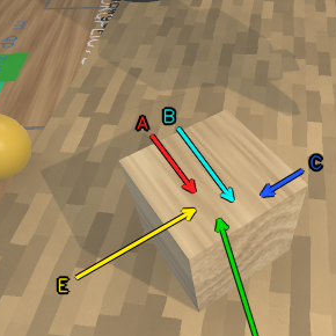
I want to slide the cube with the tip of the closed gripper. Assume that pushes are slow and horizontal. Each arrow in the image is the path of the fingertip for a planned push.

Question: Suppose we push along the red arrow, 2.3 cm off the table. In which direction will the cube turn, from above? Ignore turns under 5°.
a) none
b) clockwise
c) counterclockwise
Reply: a
